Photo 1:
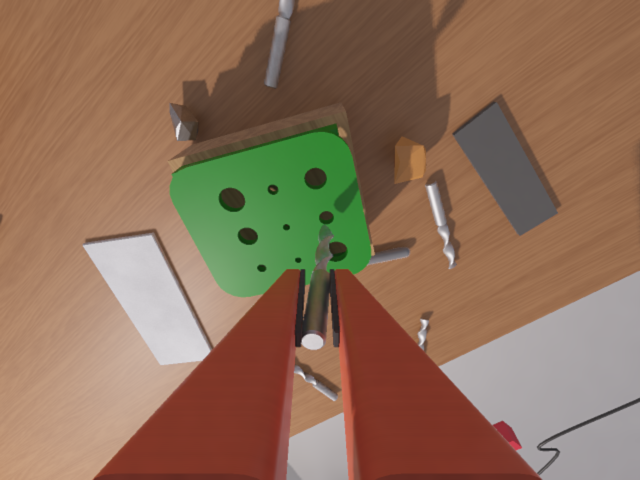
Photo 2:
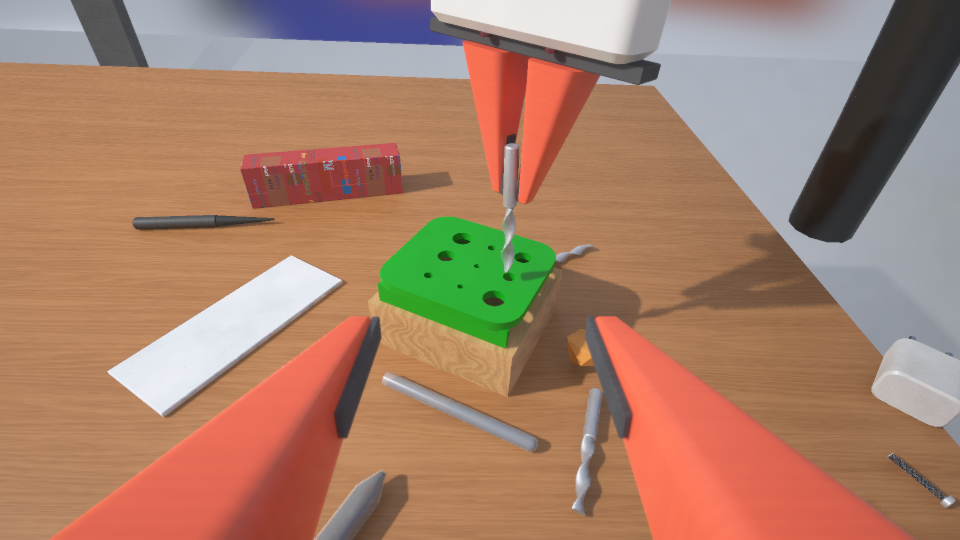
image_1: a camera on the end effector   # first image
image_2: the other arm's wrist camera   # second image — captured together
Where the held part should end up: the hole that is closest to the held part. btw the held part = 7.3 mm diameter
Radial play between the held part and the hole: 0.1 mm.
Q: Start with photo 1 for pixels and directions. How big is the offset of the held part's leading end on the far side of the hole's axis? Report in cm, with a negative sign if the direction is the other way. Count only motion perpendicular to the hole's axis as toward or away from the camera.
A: 0.31
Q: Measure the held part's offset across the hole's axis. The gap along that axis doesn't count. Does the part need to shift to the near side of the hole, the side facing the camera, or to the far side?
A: near
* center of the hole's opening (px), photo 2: (509,276)
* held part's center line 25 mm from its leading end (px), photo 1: (323,256)
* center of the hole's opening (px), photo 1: (326,217)
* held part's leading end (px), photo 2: (507,269)
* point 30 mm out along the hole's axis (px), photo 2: (513,234)
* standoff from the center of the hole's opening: 0.76 cm
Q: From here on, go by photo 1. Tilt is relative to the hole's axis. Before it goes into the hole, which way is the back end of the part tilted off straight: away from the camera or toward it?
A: The back end is tilted 4° toward the camera.
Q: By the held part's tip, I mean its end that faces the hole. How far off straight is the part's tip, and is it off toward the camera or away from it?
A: 4°, away from the camera
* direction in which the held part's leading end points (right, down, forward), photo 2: [-0.01, 0.83, 0.55]
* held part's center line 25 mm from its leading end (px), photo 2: (508,230)
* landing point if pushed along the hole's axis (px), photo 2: (506,279)
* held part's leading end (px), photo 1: (327,230)
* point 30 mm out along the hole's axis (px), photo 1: (328,250)
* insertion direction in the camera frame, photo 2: [-0.04, 0.77, 0.63]
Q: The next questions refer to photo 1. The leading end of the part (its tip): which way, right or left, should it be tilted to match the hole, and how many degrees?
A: Left, 5°
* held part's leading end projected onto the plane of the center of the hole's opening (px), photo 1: (326,223)
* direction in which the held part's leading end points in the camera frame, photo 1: [0.08, -0.46, 0.88]
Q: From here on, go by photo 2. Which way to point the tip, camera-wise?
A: Away from the camera.
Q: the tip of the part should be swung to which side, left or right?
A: left
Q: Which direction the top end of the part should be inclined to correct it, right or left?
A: It should be inclined to the right.
